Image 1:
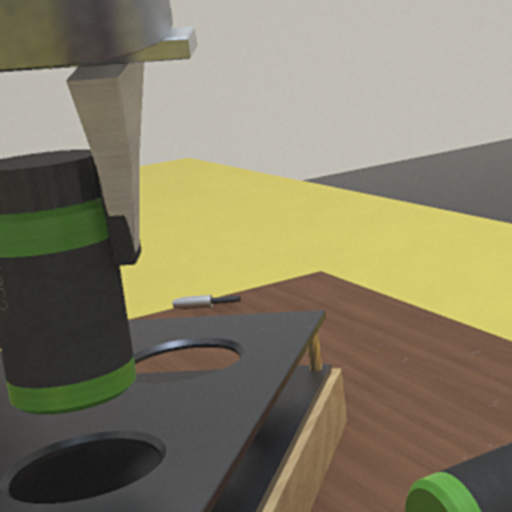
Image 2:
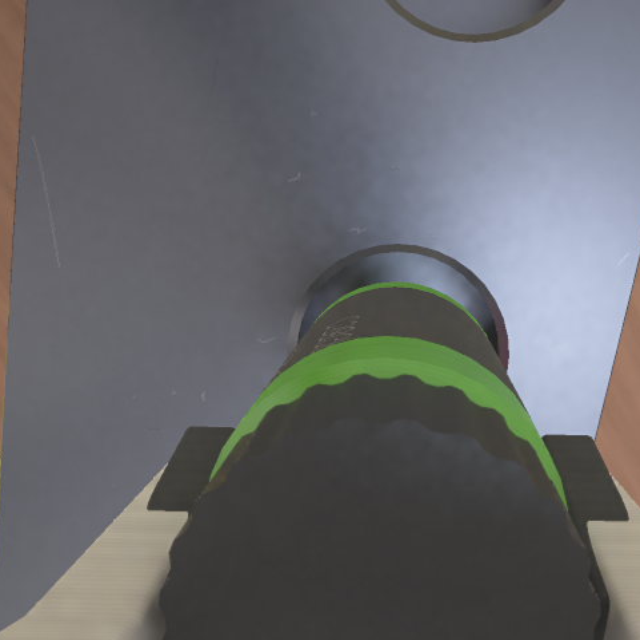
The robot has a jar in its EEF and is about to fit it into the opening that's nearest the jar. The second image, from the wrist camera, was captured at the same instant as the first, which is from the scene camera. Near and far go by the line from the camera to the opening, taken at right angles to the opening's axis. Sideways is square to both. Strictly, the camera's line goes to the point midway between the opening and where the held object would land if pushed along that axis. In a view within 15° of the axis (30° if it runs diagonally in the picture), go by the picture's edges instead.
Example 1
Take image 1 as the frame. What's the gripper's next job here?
It's lined up and straight, so push it straight in.
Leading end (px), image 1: (75, 392)
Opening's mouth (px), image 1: (85, 464)
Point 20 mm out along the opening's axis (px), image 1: (75, 401)
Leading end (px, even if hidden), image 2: (396, 379)
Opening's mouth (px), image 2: (397, 355)
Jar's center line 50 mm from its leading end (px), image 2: (386, 509)
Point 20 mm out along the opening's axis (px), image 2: (396, 382)
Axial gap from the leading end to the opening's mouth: 22.1 mm
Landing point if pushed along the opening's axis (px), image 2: (397, 349)
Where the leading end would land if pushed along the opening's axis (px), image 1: (86, 462)

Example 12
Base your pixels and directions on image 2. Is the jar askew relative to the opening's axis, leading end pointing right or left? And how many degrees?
0°

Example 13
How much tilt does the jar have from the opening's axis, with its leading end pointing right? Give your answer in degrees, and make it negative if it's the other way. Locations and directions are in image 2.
0

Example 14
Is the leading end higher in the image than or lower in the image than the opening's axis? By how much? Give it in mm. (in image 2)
Higher, 1.3 mm
